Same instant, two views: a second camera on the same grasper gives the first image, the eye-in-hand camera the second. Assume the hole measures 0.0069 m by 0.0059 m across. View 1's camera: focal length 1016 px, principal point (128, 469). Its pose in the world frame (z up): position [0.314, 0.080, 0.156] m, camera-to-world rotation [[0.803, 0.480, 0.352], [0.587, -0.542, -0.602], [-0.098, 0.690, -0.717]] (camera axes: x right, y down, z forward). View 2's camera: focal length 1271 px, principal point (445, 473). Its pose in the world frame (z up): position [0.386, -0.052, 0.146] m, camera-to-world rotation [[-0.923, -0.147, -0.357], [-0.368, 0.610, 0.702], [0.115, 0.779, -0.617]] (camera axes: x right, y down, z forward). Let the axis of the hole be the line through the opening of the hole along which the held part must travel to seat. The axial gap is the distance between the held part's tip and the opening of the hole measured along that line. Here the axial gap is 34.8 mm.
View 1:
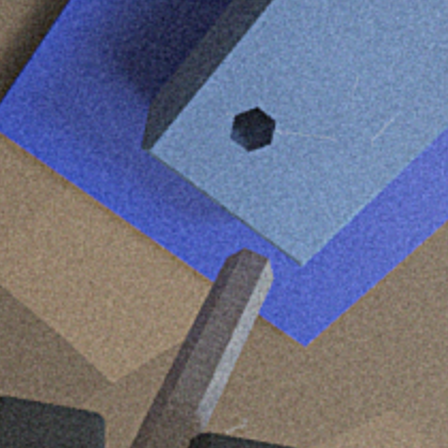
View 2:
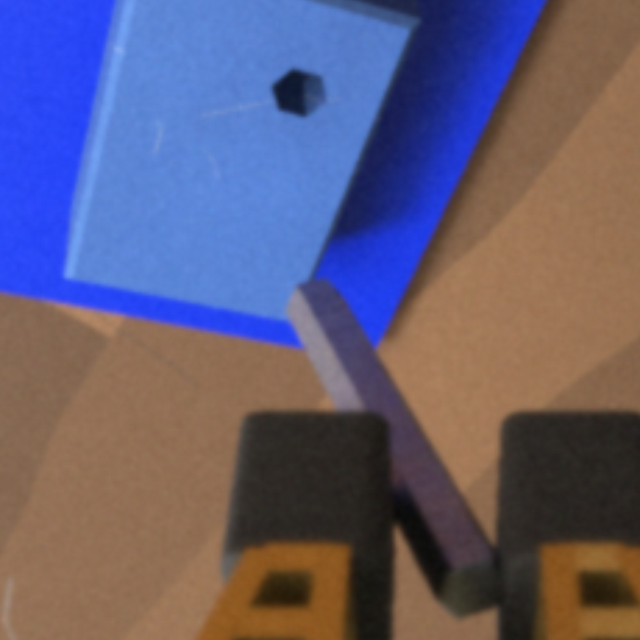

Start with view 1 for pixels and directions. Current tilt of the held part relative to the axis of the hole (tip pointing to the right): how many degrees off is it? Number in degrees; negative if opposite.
17

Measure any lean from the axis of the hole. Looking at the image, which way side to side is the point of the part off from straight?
Right

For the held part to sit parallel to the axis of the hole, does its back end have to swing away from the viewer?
no

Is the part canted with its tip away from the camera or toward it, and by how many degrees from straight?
Tip toward the camera, 9°

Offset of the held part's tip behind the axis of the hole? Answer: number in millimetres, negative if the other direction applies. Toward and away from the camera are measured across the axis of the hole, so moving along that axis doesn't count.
0

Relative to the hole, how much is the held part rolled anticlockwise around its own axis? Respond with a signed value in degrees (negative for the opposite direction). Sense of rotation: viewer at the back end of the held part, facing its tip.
22

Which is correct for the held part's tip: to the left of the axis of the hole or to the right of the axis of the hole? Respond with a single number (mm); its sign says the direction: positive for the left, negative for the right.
0
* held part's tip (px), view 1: (251, 266)
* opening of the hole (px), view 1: (253, 129)
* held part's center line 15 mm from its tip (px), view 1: (207, 355)
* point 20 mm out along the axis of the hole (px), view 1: (251, 201)
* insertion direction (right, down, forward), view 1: [0.10, -0.69, 0.72]
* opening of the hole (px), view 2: (299, 93)
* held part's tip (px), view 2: (313, 302)
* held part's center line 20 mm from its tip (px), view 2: (374, 410)
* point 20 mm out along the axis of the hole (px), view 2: (307, 205)
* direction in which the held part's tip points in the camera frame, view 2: [-0.34, -0.57, 0.74]
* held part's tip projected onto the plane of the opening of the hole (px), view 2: (298, 92)
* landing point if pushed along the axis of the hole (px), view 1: (253, 130)
